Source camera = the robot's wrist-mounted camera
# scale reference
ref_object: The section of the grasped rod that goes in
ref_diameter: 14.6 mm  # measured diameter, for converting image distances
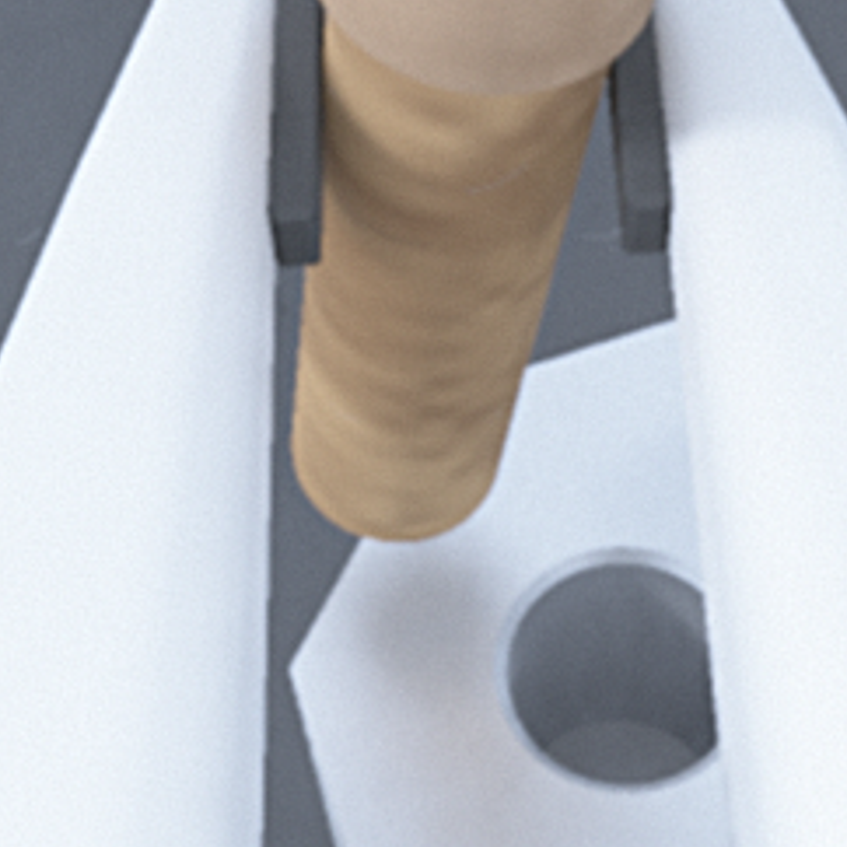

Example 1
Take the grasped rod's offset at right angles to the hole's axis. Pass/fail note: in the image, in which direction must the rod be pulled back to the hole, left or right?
Right
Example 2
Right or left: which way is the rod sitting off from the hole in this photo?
left
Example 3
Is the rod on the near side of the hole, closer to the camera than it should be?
No
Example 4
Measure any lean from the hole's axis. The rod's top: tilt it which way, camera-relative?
Away from the camera.
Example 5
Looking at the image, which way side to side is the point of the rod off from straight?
Left
